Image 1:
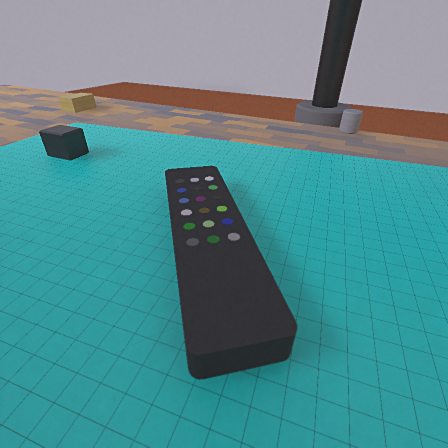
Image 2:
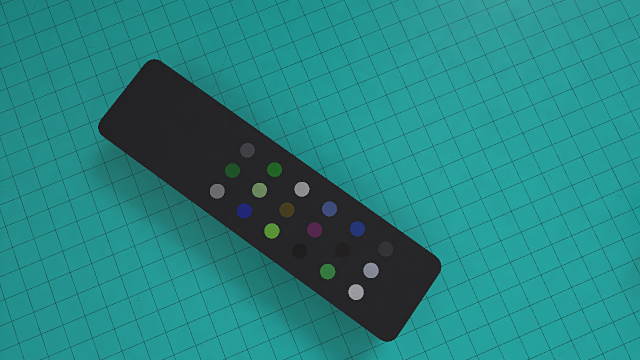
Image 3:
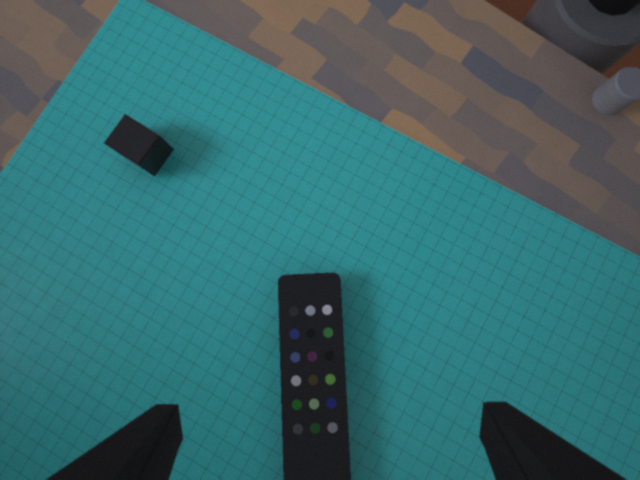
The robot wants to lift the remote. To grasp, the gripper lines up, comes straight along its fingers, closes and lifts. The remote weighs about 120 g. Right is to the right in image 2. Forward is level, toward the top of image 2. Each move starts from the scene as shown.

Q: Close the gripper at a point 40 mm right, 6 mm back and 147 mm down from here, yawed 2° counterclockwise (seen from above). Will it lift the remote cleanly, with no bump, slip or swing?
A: No.

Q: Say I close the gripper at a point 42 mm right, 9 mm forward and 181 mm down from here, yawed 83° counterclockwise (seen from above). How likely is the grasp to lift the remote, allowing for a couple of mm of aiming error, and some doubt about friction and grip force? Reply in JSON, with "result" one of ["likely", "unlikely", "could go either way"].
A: {"result": "unlikely"}

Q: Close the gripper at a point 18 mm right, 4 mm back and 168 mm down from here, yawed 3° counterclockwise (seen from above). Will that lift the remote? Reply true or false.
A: true

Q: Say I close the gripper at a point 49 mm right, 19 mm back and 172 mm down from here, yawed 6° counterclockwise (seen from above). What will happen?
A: It's held firmly, and lifts cleanly.
